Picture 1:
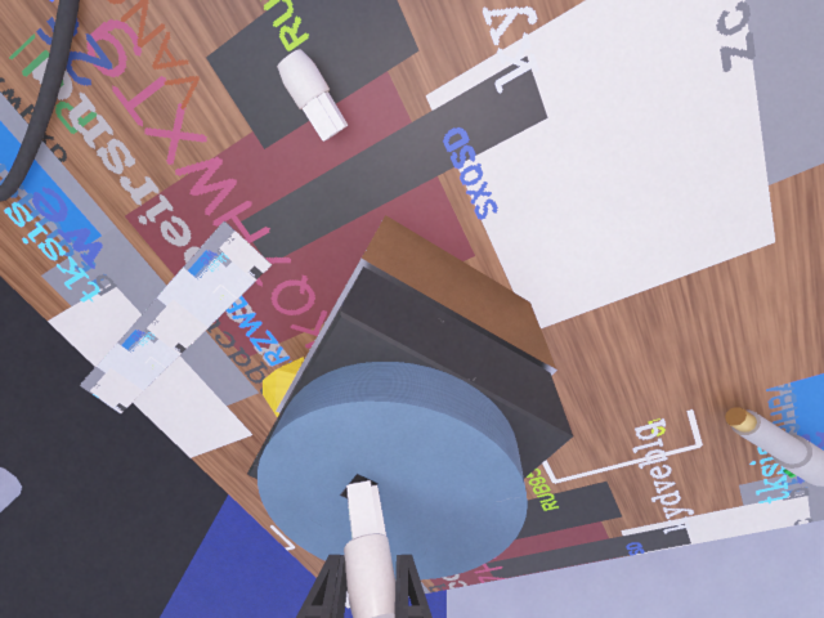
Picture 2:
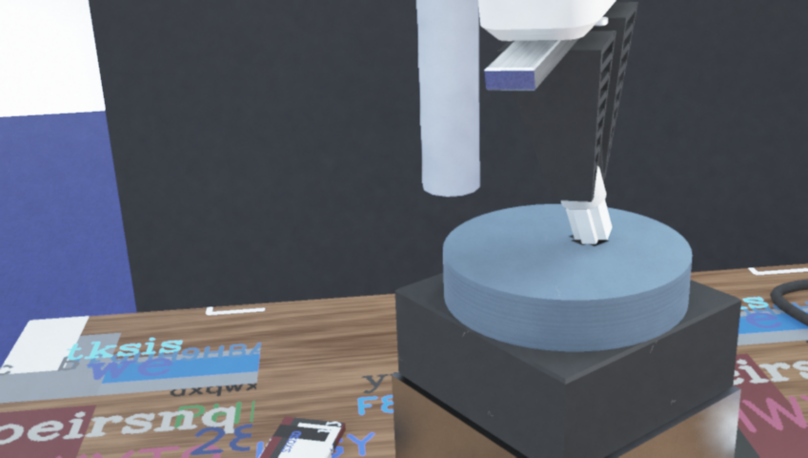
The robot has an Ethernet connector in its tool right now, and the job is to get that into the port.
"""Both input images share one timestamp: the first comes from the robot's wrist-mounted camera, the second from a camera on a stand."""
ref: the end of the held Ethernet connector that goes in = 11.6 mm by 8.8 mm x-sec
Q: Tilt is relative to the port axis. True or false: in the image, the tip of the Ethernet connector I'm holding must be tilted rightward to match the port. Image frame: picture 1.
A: True
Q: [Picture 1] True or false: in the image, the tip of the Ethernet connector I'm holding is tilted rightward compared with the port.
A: False
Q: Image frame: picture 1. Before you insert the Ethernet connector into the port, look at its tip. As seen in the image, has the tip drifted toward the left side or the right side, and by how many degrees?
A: The left side, 20 degrees
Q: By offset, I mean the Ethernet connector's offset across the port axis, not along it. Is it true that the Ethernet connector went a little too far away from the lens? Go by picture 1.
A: No
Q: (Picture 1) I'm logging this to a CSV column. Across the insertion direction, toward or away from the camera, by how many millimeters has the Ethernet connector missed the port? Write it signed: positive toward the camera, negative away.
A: 2
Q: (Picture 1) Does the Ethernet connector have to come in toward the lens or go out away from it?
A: out
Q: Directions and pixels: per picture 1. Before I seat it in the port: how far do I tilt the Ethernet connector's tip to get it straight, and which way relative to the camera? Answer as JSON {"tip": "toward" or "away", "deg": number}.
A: {"tip": "away", "deg": 6}
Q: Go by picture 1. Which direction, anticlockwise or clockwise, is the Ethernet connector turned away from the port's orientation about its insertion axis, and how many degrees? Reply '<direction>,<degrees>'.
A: anticlockwise,27
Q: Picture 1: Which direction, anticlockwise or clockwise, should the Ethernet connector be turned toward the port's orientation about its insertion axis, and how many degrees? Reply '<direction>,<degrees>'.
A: clockwise,27
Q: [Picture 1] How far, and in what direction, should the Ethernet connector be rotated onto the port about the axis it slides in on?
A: 27 degrees clockwise
